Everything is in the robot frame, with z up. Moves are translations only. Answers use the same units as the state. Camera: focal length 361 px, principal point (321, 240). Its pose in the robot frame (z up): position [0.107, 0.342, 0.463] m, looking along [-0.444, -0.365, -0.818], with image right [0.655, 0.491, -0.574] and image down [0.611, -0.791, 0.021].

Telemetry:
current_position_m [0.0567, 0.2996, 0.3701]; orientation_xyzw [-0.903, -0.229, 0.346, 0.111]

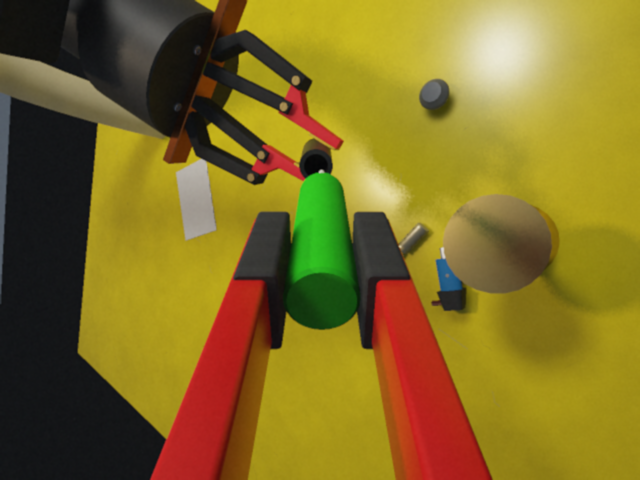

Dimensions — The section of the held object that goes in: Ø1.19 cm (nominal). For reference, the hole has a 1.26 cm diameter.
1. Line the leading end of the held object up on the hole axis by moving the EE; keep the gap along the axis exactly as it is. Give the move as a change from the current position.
[-0.0029, 0.0008, 0.0025]
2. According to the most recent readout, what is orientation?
[-0.903, -0.229, 0.346, 0.111]
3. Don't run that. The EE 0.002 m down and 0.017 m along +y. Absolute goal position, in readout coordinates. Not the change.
[0.0567, 0.3166, 0.3681]
